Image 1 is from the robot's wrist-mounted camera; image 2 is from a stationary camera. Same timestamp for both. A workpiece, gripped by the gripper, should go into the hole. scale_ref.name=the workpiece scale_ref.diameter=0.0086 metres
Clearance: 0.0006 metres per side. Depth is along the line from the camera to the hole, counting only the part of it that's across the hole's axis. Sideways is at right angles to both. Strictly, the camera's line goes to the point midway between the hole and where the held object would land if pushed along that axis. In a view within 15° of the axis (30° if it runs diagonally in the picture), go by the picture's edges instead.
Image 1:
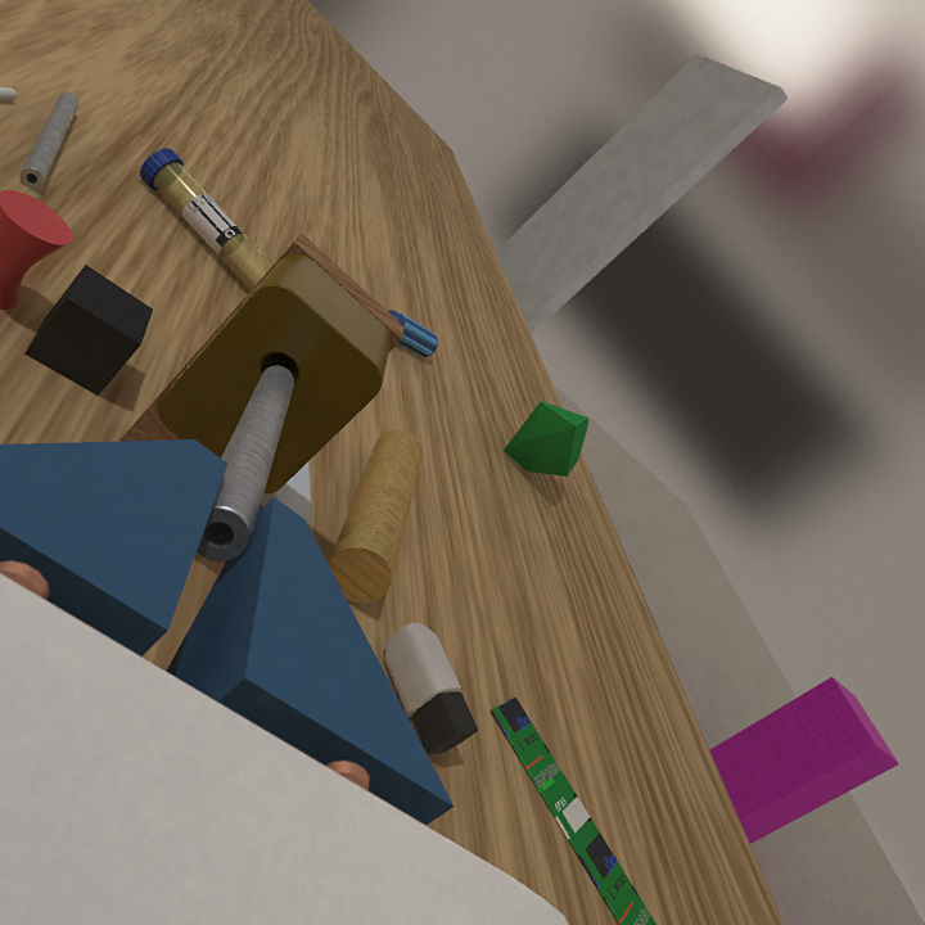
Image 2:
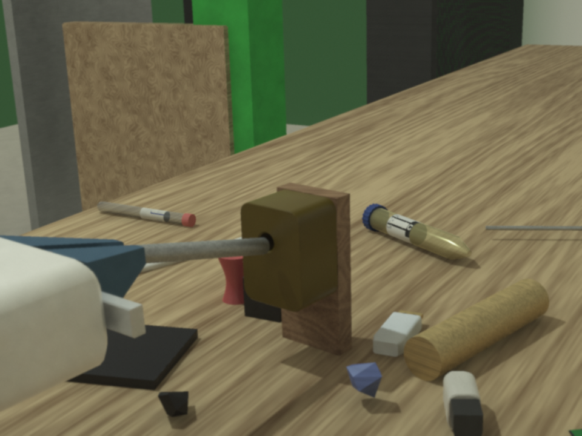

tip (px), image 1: (277, 381)
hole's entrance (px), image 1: (278, 371)
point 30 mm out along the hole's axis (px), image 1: (251, 422)
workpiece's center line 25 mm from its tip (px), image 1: (268, 405)
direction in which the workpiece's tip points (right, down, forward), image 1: [-0.14, -0.32, 0.94]
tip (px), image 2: (263, 246)
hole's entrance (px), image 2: (265, 242)
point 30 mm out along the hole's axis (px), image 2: (225, 258)
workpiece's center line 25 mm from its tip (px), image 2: (228, 248)
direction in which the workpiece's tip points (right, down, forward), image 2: [0.65, -0.02, 0.76]
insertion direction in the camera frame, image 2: [0.64, -0.25, 0.73]
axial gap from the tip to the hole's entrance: 3.3 mm
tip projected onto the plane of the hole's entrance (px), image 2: (267, 244)
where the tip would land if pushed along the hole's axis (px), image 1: (280, 376)

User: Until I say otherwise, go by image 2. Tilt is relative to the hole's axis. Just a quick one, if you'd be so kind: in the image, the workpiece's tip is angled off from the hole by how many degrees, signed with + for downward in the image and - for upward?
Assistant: +12°

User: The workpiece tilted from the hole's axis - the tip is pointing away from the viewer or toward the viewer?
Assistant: away

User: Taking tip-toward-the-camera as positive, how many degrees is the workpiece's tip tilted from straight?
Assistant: -4 degrees

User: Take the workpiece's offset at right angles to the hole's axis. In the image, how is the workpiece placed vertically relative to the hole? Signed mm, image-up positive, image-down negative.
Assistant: -1.3 mm

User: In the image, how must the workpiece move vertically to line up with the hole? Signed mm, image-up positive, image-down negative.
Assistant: +1.3 mm

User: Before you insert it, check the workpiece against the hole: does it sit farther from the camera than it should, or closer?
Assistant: Closer
